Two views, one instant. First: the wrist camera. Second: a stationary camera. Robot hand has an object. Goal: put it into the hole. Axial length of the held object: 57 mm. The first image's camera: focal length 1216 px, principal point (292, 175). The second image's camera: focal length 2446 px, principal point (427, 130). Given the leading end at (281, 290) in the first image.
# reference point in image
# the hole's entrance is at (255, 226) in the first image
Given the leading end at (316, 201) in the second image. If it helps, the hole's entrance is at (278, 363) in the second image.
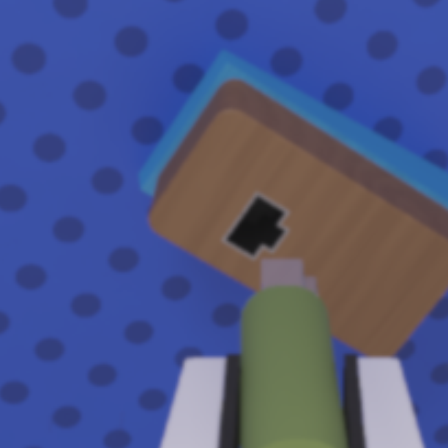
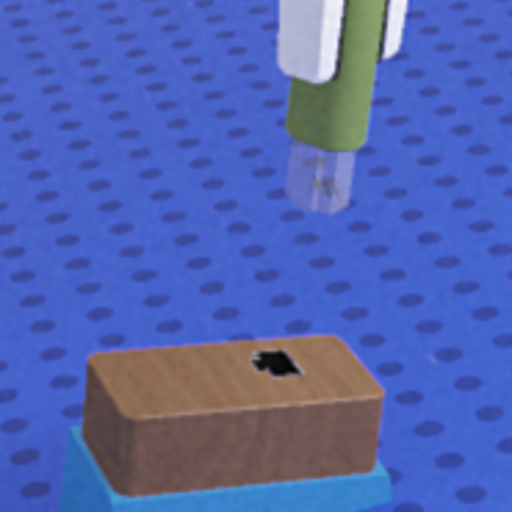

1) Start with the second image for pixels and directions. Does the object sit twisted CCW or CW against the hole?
It sits twisted 34° CCW.

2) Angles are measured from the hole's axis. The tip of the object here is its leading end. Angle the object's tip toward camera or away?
toward

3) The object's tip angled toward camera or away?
away

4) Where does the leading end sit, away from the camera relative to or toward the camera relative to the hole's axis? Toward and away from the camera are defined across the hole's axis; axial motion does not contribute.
toward

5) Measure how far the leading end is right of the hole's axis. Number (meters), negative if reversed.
+0.004

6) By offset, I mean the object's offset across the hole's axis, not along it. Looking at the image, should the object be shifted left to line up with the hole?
Yes
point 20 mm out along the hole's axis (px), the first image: (253, 273)
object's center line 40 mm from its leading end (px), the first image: (291, 424)
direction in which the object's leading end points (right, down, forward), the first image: [-0.04, -0.35, 0.94]
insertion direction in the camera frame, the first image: [-0.01, -0.39, 0.92]
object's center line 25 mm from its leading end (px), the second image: (330, 92)
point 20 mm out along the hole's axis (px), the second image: (287, 279)
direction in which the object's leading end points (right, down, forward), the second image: [-0.14, 0.91, 0.39]
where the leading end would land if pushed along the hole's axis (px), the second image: (296, 384)
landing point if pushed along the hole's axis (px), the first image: (281, 186)
